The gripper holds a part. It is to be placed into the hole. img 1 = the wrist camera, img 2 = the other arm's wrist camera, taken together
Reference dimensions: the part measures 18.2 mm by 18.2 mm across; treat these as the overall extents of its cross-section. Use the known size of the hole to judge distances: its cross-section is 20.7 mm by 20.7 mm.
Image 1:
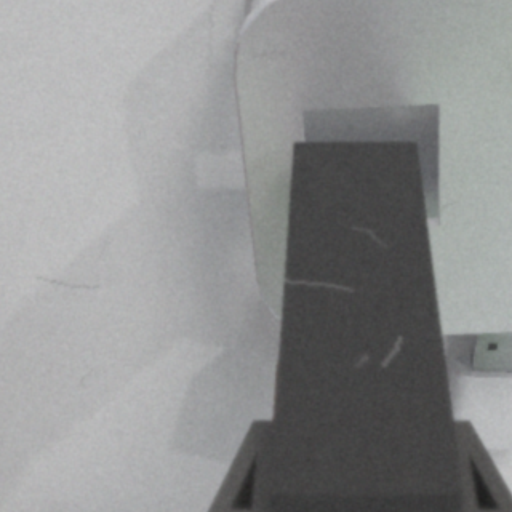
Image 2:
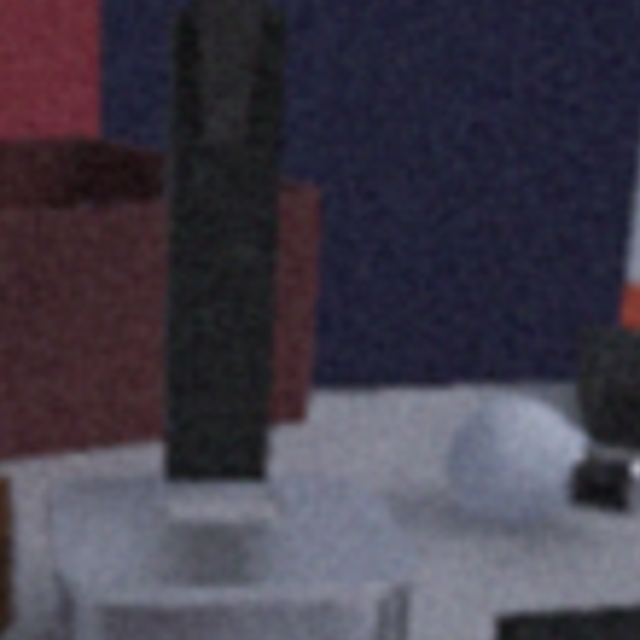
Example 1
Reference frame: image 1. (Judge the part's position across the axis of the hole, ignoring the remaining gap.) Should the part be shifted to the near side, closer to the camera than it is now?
Yes
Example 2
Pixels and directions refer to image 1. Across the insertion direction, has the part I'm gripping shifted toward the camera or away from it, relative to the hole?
It has shifted away from the camera.
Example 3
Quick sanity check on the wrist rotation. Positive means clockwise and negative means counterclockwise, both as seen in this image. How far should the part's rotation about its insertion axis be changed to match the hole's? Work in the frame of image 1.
-3°
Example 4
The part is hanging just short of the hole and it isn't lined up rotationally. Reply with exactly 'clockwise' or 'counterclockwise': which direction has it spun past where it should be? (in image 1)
clockwise
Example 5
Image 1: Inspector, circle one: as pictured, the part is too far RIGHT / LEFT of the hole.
Left
